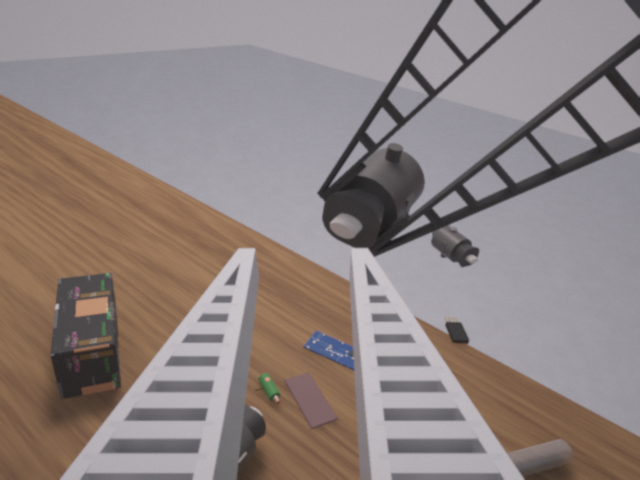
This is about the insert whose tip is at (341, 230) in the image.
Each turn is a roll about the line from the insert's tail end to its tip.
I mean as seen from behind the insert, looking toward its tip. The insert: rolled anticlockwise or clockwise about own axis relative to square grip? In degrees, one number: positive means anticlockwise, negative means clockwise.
-30
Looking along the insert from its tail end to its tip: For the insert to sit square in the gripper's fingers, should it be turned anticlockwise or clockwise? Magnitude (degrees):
Anticlockwise, 30°
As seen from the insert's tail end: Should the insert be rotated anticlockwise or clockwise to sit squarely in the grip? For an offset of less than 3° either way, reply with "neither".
Anticlockwise
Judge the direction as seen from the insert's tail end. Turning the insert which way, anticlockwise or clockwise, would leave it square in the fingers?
Anticlockwise
